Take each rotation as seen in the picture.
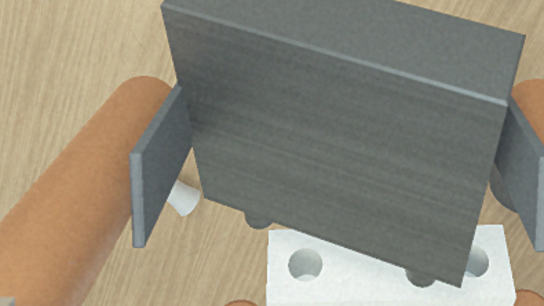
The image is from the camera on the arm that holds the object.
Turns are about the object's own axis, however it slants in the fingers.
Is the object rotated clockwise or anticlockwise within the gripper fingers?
clockwise

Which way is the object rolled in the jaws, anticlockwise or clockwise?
clockwise
